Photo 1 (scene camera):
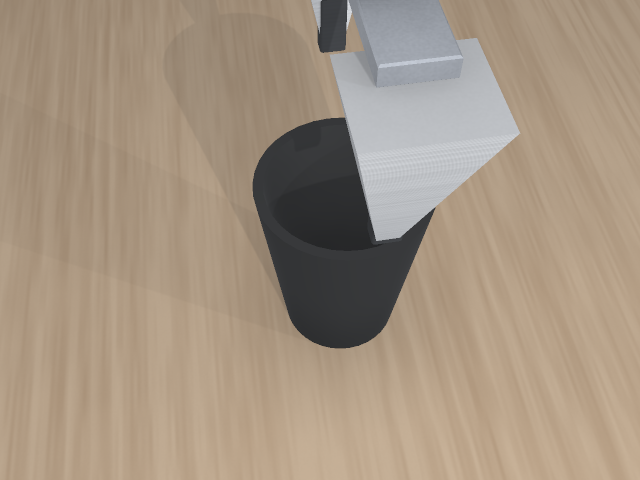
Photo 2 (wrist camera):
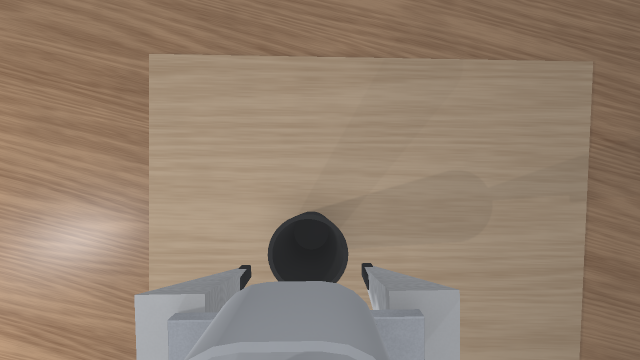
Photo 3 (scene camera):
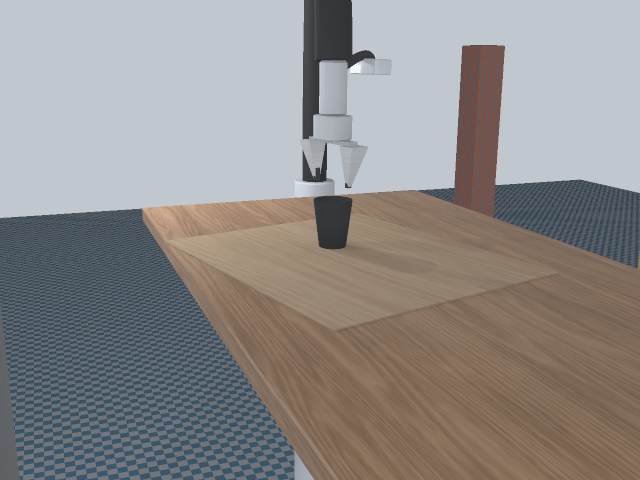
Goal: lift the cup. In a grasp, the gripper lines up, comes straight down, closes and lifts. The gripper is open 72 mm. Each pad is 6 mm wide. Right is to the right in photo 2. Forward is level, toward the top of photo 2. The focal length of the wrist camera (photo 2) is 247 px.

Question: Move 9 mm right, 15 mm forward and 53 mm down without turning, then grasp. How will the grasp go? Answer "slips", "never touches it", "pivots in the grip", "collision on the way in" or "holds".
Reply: collision on the way in

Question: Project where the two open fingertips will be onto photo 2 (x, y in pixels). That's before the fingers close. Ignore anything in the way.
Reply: (278, 229) and (361, 228)

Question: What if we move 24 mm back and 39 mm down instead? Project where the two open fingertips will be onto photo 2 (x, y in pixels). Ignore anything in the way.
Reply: (264, 281) and (353, 279)

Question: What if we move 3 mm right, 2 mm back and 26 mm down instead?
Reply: (264, 259) and (359, 258)

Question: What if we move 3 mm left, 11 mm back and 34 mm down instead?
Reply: (259, 268) and (350, 266)

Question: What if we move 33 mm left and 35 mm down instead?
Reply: (221, 253) and (312, 252)

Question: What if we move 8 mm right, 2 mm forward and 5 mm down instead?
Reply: (265, 264) and (372, 262)

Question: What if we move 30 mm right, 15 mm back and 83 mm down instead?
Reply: (304, 252) and (377, 251)

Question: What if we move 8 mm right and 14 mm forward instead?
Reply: (264, 250) and (374, 248)

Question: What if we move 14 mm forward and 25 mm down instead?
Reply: (260, 239) and (355, 238)
